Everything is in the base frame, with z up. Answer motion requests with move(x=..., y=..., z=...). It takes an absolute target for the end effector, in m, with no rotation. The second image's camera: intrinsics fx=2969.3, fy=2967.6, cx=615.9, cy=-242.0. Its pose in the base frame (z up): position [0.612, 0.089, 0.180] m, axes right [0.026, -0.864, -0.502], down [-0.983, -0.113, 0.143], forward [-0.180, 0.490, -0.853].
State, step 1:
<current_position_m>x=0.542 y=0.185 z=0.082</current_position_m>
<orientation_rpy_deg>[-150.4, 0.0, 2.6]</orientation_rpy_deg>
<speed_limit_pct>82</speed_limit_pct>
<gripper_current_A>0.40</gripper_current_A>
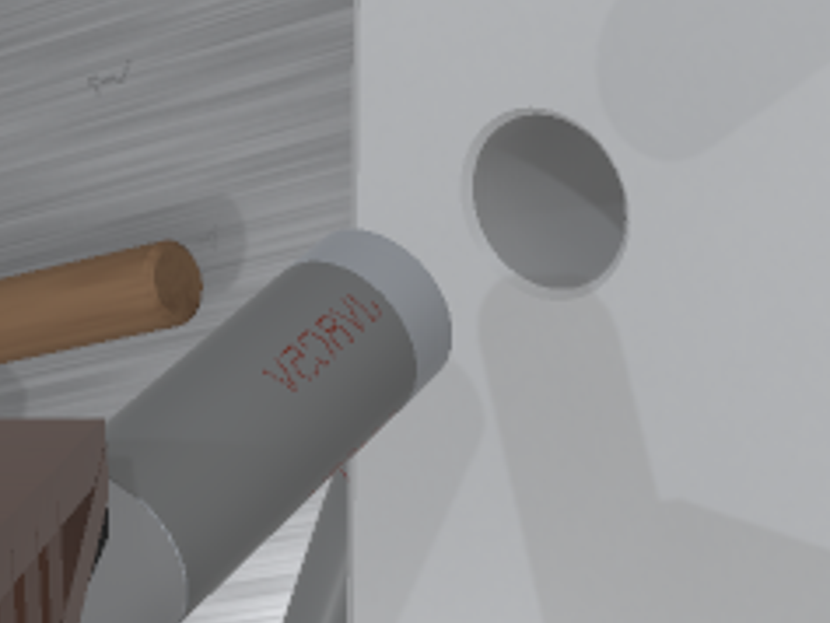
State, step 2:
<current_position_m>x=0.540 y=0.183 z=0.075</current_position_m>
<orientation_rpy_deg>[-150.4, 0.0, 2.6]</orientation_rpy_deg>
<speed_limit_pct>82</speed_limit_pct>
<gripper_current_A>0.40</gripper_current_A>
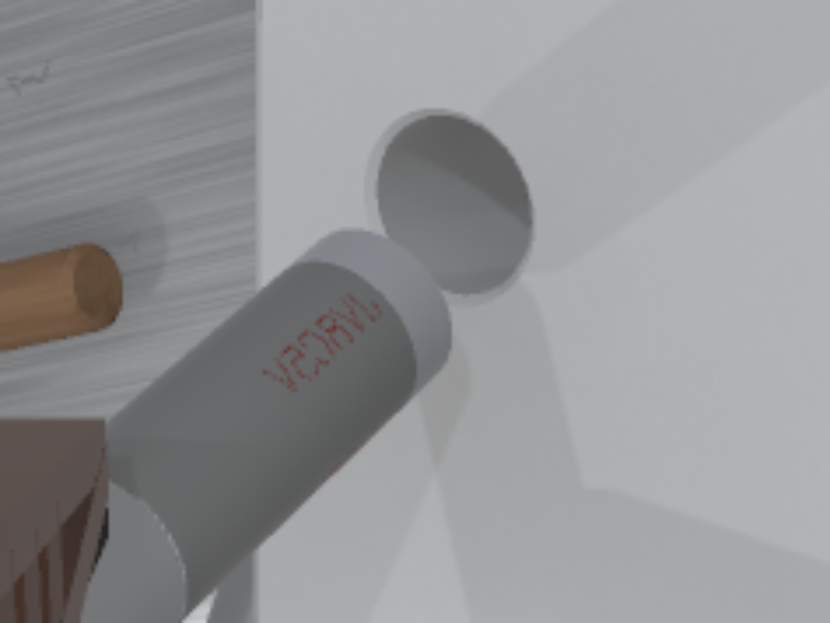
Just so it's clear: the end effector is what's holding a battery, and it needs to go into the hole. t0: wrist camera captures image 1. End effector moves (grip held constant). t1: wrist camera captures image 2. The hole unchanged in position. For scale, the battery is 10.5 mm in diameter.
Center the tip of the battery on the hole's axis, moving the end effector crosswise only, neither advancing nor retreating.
move(x=0.544, y=0.183, z=0.075)
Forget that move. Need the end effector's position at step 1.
x=0.542 y=0.185 z=0.082
